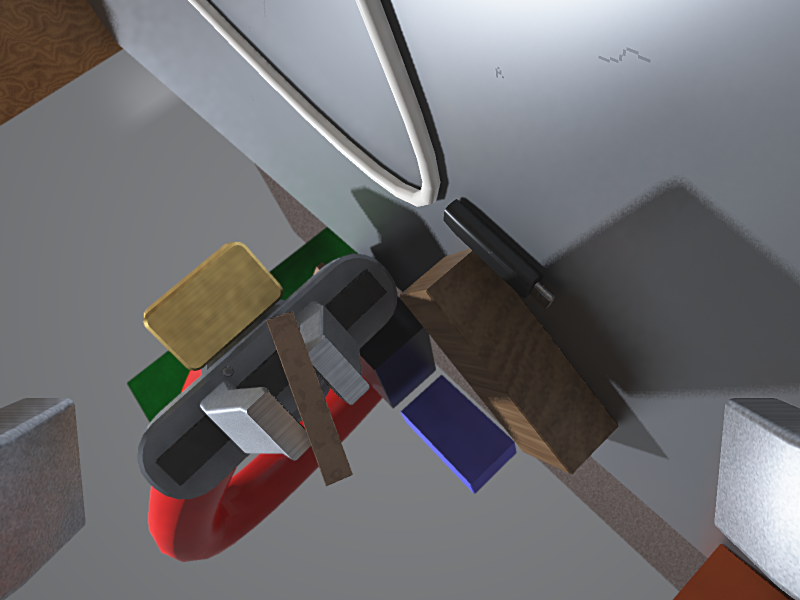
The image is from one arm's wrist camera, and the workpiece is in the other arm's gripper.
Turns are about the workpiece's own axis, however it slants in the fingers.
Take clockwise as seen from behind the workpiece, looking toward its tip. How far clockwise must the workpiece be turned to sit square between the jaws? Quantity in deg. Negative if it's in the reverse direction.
23
